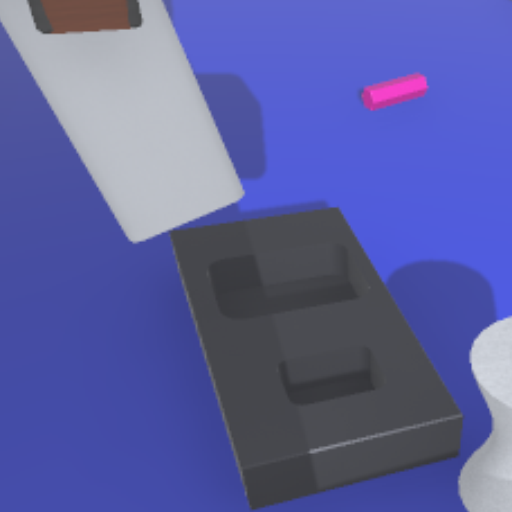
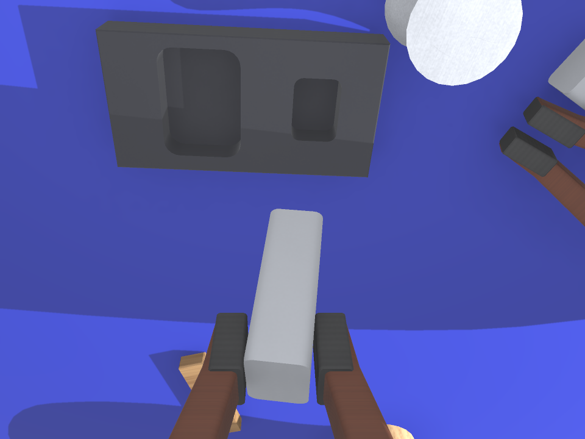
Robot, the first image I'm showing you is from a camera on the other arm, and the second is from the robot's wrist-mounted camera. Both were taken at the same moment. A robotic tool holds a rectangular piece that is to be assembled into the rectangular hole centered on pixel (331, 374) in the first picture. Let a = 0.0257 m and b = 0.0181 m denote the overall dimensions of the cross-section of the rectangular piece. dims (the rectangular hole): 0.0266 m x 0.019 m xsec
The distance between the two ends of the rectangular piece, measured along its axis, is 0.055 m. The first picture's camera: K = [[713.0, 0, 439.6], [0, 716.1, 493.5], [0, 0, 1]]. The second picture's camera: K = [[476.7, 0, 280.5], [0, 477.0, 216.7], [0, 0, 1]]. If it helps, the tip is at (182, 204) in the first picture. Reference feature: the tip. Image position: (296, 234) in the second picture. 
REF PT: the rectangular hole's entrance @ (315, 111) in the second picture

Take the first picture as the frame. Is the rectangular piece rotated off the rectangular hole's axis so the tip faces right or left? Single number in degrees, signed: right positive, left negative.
+15
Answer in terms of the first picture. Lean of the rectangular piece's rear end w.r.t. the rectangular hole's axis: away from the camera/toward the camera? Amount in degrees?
Away, 4°
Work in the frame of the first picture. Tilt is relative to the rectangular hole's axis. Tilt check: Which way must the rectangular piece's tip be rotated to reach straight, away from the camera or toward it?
The tip must be rotated 4° away from the camera.
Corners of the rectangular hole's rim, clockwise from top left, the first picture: (274, 362), (367, 343), (390, 386), (292, 408)
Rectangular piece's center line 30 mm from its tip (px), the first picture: (104, 49)
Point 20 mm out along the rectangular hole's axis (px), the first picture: (327, 311)
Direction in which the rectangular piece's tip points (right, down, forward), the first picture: [0.21, 0.64, 0.74]
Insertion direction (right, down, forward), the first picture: [-0.06, 0.64, 0.76]
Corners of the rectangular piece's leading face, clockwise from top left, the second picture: (269, 208), (323, 212), (319, 259), (272, 255)
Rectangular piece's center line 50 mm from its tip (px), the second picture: (279, 367)
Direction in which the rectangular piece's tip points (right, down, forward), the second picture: [0.12, -0.73, 0.67]
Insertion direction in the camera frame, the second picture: [0.00, -0.55, 0.83]
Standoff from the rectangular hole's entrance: 48.0 mm
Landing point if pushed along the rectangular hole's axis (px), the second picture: (293, 171)
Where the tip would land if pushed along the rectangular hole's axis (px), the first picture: (221, 378)
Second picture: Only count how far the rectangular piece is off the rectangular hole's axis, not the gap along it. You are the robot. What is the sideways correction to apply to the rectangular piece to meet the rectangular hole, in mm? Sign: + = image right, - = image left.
+11.8 mm
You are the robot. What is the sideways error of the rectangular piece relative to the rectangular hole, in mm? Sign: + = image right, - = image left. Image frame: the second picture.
-11.8 mm
